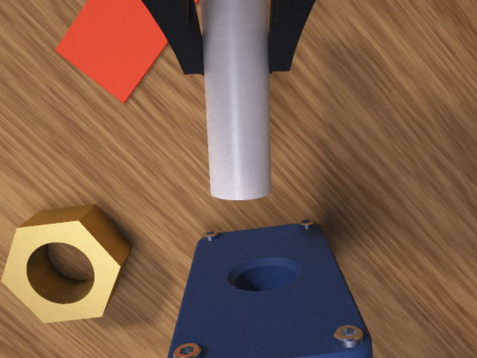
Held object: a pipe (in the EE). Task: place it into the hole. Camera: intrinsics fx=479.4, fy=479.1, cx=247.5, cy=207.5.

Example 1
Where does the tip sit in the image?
(240, 191)
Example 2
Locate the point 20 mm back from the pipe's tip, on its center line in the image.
(238, 121)
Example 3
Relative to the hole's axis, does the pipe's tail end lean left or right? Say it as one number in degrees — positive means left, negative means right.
-6
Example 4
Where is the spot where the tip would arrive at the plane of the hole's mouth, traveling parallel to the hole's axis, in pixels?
(252, 279)
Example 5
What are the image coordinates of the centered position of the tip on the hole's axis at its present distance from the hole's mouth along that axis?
(253, 187)
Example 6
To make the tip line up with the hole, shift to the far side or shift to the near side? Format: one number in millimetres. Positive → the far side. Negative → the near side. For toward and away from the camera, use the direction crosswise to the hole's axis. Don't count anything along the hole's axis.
3.2
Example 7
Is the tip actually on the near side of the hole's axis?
Yes
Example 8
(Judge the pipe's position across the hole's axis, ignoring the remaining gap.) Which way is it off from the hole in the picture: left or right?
Left
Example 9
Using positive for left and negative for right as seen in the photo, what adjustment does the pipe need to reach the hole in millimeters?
-3.7 mm
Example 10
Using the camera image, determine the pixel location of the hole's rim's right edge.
(295, 268)
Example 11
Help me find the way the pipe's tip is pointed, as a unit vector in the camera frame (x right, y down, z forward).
[0.03, 0.95, 0.30]
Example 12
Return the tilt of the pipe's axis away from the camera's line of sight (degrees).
75°
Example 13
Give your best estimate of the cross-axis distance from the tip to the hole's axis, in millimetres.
4.9 mm
